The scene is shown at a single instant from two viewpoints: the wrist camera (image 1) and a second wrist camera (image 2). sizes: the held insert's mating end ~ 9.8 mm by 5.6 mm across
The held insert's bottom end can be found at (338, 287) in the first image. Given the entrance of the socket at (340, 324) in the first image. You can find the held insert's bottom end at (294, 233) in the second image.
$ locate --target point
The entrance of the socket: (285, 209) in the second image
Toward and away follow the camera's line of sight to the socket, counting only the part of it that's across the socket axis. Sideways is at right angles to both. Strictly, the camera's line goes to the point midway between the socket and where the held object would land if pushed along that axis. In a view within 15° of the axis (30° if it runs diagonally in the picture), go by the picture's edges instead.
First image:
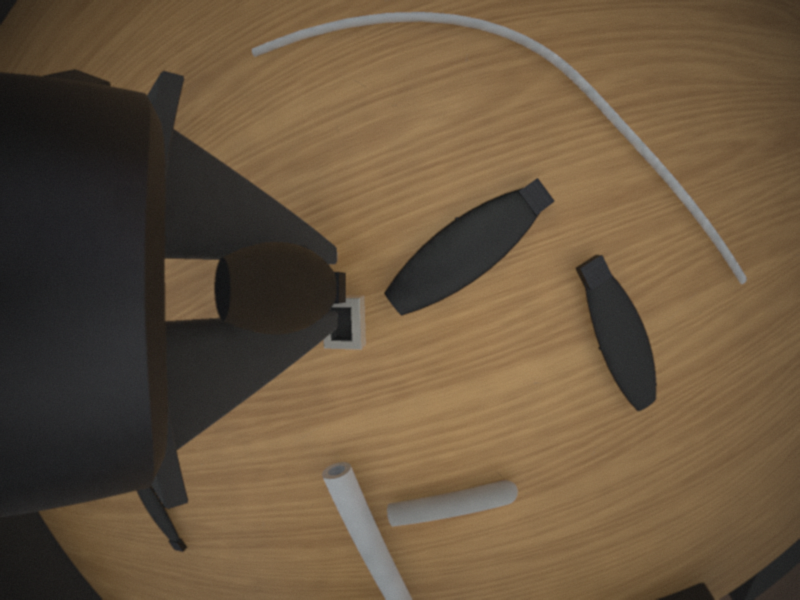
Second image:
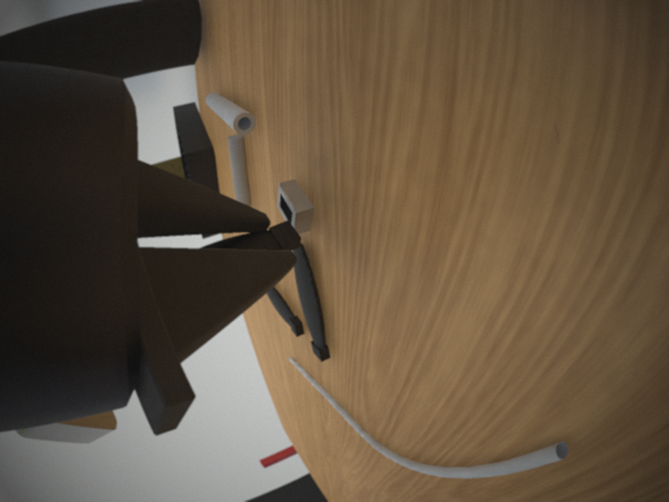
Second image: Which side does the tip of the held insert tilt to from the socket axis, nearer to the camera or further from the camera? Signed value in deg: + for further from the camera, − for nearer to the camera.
3
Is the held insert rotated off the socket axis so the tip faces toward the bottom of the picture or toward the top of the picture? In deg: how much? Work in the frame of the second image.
Up, 5 degrees
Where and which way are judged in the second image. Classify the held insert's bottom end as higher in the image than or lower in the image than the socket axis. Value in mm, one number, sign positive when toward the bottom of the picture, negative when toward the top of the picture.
10
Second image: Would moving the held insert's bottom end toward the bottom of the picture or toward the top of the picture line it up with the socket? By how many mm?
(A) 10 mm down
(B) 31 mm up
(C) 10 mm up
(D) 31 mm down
C
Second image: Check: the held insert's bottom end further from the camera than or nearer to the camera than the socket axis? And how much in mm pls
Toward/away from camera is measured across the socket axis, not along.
Nearer, 8 mm
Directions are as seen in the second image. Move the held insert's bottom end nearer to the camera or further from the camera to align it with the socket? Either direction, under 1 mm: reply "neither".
Further
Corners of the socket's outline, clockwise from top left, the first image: (330, 307), (350, 308), (351, 340), (331, 339)
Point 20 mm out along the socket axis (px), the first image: (321, 338)
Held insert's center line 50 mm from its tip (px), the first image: (265, 288)
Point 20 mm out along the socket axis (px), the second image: (238, 222)
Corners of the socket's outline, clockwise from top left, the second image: (280, 194), (292, 212), (290, 224), (280, 206)
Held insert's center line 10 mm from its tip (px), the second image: (271, 243)
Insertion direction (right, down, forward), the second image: [0.85, -0.30, 0.43]
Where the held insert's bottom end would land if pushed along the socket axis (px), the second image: (299, 231)
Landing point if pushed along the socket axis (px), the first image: (339, 287)
